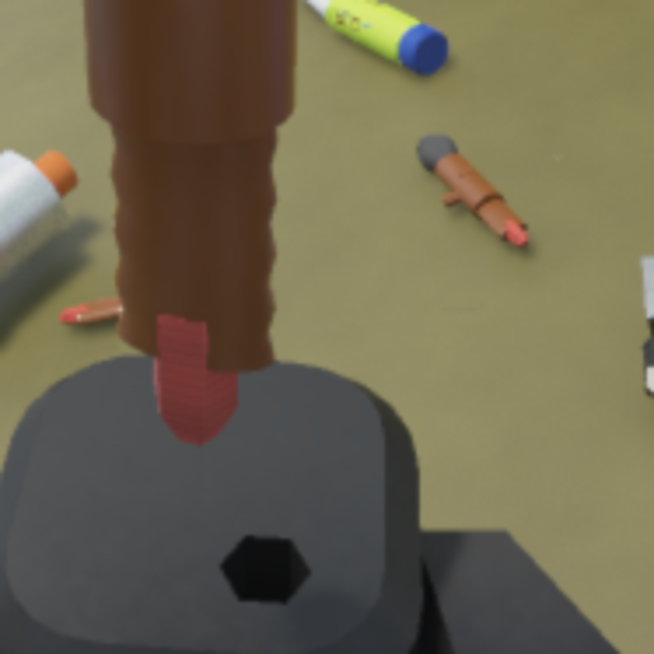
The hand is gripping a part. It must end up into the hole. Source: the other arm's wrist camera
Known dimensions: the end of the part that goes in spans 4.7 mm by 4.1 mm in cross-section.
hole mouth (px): [265, 569]
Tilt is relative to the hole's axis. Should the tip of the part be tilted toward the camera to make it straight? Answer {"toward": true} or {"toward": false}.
{"toward": false}
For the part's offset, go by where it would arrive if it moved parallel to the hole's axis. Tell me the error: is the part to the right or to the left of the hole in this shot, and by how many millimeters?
To the left, 3.7 millimeters
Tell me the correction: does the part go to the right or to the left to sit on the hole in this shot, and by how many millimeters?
To the right, 3.7 millimeters
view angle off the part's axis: 48°
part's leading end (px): [196, 430]
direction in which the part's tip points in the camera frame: [0.01, 0.90, 0.44]
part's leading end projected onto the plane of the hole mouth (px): [200, 562]
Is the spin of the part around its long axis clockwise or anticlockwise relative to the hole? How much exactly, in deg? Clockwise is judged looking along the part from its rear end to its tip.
14° clockwise
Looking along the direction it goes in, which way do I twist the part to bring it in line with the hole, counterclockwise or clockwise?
Twist it 14° counterclockwise.
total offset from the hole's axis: 3.7 mm
